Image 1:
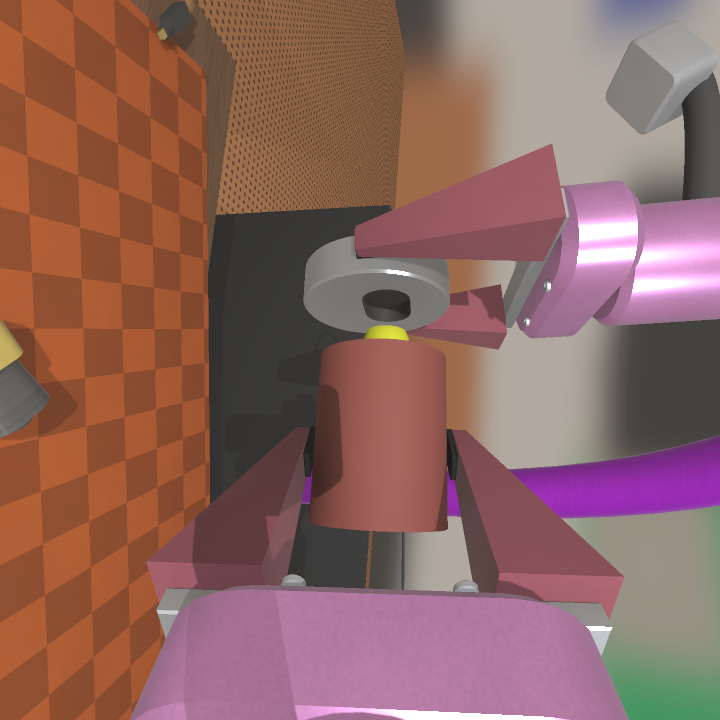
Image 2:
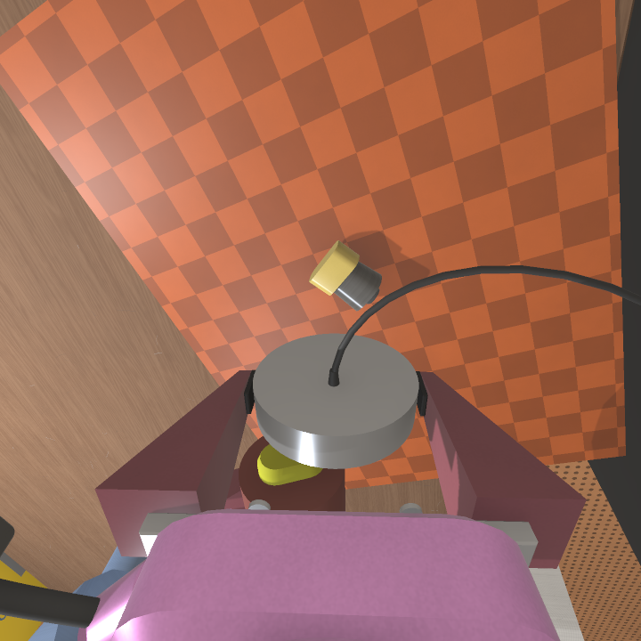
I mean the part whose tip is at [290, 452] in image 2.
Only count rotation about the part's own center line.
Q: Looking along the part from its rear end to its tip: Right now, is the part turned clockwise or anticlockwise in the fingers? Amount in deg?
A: 11° clockwise
